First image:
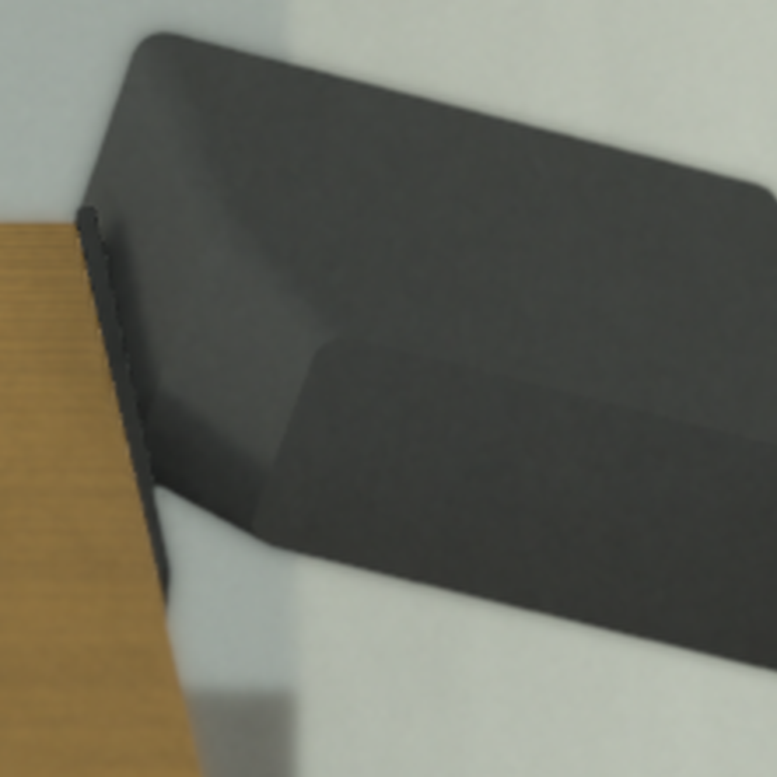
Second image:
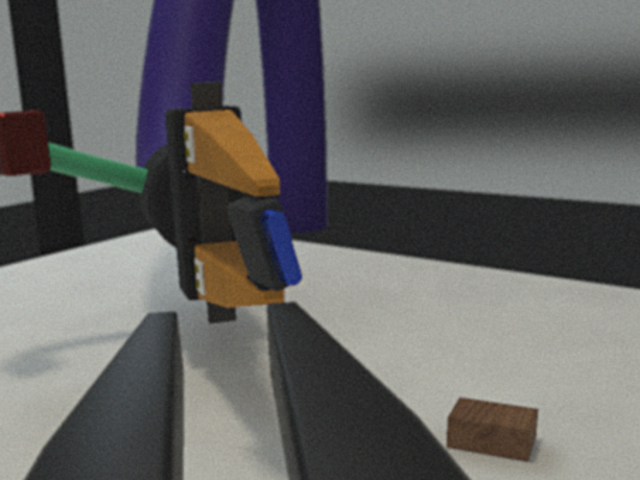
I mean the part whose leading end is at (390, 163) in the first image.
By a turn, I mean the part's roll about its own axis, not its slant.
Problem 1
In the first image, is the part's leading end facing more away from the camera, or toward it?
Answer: away

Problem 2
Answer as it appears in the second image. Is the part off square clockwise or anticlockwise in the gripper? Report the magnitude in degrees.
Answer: anticlockwise, 15°

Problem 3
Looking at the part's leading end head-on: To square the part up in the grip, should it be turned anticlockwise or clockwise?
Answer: clockwise

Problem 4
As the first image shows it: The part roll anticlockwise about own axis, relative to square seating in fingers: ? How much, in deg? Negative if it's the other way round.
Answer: -15
